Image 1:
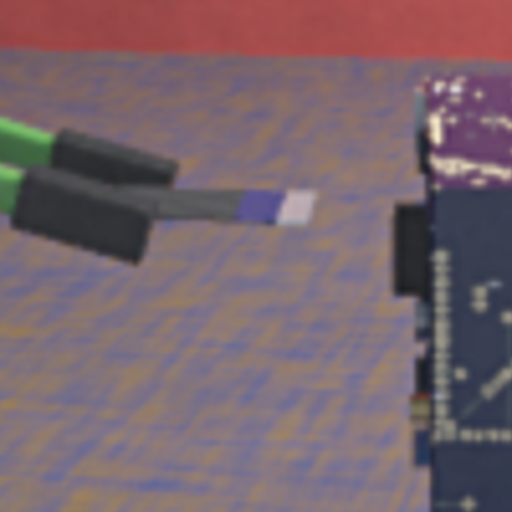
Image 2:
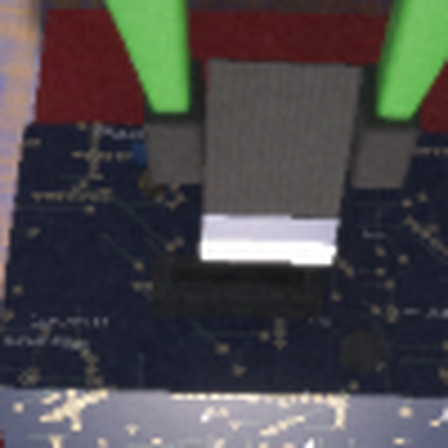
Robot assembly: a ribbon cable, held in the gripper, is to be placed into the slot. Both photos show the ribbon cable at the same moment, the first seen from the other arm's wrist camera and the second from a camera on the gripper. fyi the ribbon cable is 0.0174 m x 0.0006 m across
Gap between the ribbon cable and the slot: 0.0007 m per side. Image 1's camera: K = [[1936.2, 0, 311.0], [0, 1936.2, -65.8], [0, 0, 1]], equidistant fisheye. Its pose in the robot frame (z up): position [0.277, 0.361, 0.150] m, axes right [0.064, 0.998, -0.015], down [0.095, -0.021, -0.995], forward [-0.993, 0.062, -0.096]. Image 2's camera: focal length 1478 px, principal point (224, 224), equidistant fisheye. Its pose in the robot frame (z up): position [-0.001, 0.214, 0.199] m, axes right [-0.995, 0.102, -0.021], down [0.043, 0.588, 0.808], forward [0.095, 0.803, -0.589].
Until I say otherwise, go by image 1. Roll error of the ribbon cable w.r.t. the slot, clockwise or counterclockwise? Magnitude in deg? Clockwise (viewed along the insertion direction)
0°
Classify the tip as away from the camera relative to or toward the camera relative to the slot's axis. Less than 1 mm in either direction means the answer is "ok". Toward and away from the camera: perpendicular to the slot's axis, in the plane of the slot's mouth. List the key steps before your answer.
Image 1: tip at (311, 208), slot at (392, 247)
Image 2: tip at (266, 258), slot at (238, 275)
Let g be the gap along the axis, d the offset away from image 1's camera, and s the offset downward in image 1
s ≈ -5.6 mm
In image 1 it looks 11.4 mm out along the axis: 1.0 g - 0.01 d = 11.4
In image 2 it looks 3.7 mm across the axis (right is positive): 0.97 d - 0.25 s = 3.7
Solving: g = 11.4 mm, d = 2.4 mm
Answer: Away
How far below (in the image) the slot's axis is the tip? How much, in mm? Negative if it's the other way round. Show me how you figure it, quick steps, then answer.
Tip at (311, 208), slot at (392, 247)
Gap along the axis ≈ 11.4 mm
Pushed straight in, it lands at (392, 207)
Its miss has a component of 39.9 px up in the image
Scale that way ≈ 7.16 px/mm
Offset = 39.9 / 7.16 = 5.6 mm
Answer: -5.6
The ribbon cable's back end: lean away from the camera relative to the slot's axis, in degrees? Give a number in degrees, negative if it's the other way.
1
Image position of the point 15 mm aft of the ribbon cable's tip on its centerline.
(205, 204)
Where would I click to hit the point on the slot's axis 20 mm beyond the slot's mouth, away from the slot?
(248, 248)
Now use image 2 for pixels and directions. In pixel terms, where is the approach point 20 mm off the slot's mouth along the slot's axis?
(240, 190)
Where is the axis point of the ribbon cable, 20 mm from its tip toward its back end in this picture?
(275, 169)
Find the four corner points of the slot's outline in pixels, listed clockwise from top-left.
(172, 268), (303, 270), (304, 282), (172, 279)
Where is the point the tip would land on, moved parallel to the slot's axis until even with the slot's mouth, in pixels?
(263, 304)
